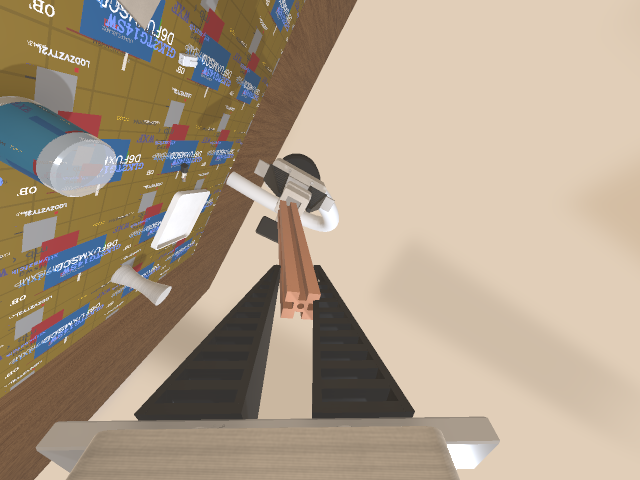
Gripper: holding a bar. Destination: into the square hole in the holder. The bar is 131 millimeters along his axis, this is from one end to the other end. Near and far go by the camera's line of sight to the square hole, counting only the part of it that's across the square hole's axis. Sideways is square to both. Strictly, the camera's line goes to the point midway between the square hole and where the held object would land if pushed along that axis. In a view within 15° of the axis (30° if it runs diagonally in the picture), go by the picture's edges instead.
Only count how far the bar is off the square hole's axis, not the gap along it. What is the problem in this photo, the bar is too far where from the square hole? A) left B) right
A
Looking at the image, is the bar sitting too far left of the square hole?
Yes
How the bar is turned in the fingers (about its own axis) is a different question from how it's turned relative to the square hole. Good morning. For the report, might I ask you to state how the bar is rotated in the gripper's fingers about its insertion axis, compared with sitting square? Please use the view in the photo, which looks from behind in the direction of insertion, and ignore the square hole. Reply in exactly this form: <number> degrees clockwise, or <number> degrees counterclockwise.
13 degrees clockwise
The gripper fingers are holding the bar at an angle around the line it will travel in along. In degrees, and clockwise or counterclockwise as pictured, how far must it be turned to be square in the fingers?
13 degrees, counterclockwise
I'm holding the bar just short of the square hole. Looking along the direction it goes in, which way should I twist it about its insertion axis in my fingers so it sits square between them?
Counterclockwise
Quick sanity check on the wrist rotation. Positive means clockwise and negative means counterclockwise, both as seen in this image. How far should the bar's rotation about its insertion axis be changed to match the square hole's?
15°
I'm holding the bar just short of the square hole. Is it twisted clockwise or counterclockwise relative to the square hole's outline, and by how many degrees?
Counterclockwise, 15 degrees.
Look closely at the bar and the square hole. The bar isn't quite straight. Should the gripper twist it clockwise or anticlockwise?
clockwise
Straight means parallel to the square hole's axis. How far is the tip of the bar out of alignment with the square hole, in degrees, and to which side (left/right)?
10 degrees, left
